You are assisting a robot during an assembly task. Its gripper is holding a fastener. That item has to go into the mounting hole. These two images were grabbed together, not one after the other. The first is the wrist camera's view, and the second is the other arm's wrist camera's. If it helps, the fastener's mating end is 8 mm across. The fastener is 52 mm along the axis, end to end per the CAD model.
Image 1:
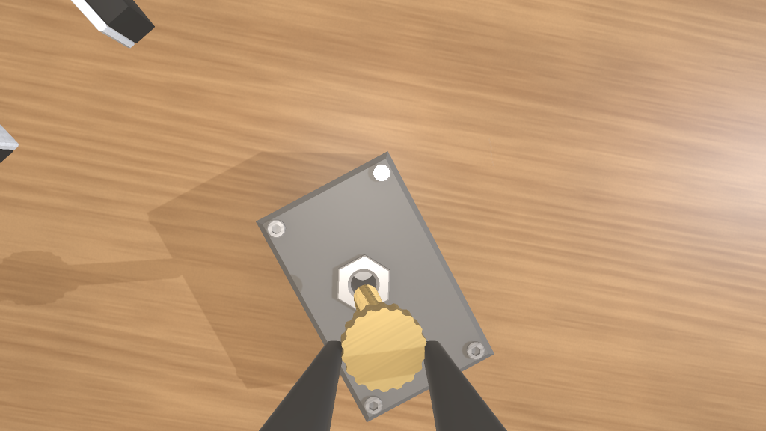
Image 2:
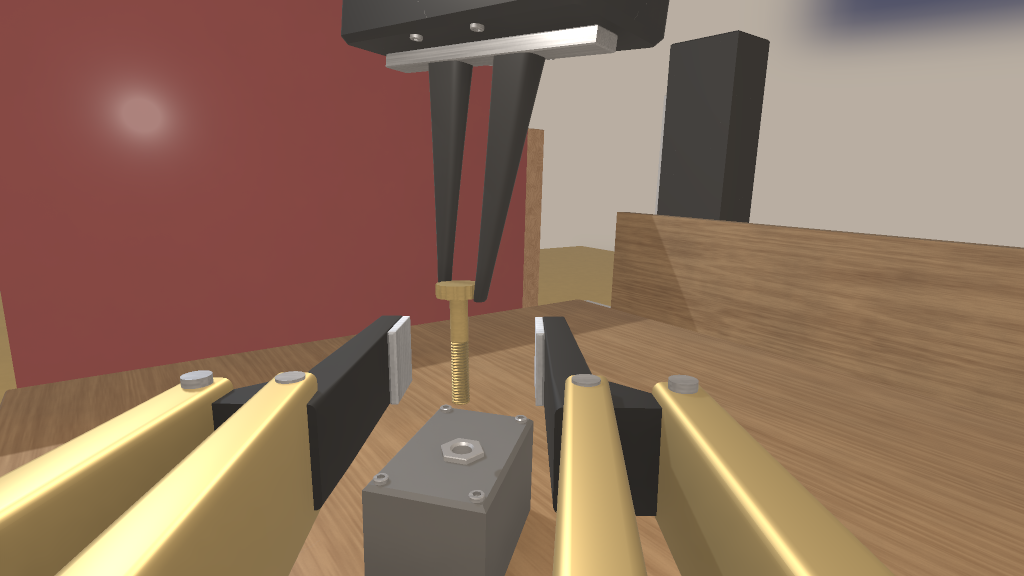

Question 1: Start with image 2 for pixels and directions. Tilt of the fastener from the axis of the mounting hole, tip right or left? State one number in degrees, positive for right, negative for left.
2

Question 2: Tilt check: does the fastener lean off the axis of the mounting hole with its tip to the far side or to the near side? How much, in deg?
3° to the near side

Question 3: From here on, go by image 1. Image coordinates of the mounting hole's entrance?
x=363, y=284

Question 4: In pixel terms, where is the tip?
x=366, y=296

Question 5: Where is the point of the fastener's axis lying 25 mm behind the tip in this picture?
x=373, y=318

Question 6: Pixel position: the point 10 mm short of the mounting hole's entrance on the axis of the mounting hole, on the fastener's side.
x=364, y=290

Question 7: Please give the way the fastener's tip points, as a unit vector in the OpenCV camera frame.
[-0.11, -0.10, 0.99]

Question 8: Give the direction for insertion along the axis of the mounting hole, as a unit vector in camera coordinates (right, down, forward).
[-0.04, -0.08, 1.00]

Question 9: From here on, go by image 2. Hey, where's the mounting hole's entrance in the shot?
x=462, y=448

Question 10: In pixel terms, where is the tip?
x=460, y=401

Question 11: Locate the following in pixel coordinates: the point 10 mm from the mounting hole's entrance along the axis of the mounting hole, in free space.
x=462, y=427

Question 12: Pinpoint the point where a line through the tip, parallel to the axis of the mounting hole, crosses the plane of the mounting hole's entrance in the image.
x=460, y=448

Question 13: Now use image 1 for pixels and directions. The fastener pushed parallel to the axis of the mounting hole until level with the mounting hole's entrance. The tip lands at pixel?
x=365, y=283
